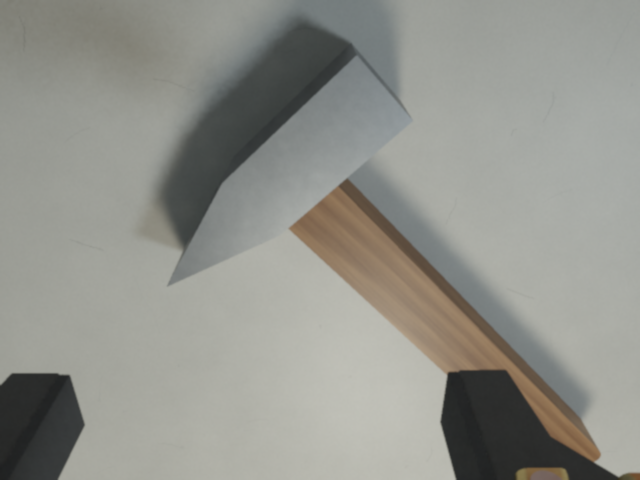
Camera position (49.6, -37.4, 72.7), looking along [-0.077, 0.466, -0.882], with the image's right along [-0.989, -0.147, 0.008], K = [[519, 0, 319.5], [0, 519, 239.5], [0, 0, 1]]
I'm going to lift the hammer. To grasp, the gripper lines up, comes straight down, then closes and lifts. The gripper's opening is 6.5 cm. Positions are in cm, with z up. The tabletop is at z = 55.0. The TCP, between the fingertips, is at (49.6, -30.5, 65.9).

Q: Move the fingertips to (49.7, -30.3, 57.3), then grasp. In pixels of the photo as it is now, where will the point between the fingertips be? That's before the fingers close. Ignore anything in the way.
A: (280, 206)

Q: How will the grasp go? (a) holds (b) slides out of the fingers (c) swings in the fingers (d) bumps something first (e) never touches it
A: a

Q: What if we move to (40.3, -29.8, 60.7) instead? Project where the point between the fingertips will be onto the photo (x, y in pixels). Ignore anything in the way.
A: (596, 314)

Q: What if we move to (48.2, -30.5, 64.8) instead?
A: (335, 364)
